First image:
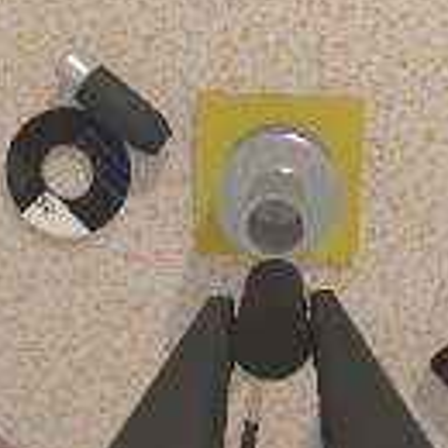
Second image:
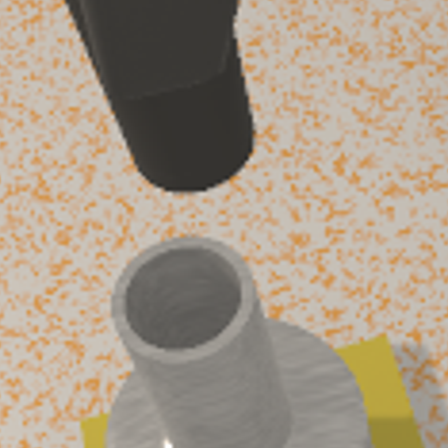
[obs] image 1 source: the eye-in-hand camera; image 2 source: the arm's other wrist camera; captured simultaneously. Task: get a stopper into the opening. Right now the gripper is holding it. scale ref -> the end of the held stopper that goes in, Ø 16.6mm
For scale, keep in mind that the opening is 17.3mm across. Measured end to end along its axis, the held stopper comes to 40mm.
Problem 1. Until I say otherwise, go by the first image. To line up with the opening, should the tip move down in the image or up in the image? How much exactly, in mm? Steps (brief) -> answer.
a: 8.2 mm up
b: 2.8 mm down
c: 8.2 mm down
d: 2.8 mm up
Tip at [274, 286], opening at [275, 227]
Gap along the axis ≈ 32.2 mm
Pushed straight in, it lands at [276, 253]
Its miss has a component of 26.6 px down in the image
Scale that way ≈ 3.23 px/mm
Offset = 26.6 / 3.23 = 8.2 mm
So: a
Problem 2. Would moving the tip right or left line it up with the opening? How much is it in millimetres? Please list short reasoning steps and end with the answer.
Tip at [274, 286], opening at [275, 227]
Gap along the axis ≈ 32.2 mm
Pushed straight in, it lands at [276, 253]
Its miss has a component of 1.0 px right
Scale that way ≈ 3.33 px/mm
Offset = 1.0 / 3.33 = 0.3 mm
So: Left, 0.3 mm
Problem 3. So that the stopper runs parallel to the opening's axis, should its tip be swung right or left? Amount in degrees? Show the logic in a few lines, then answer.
Tip at [274, 286]
30 mm back along its center line: [272, 327]
If it were straight, that would be at [272, 327]
The difference has a component of 0.0 px left
At about 4.42 px/mm, that's 0.0 / 4.42 = 0.0 mm
Its rear end leans asin(0.0 / 30) = 0° that way
So: 0°
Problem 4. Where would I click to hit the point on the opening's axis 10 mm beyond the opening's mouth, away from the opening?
[274, 235]
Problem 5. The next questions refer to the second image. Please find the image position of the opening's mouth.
[182, 297]
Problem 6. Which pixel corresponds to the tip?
[193, 142]
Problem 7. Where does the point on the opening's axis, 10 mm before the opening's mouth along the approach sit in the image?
[167, 260]
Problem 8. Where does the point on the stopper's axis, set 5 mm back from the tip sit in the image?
[185, 116]
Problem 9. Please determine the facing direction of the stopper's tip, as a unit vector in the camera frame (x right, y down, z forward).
[0.19, 0.51, 0.84]
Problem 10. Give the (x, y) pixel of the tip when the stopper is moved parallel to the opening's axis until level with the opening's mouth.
[236, 278]
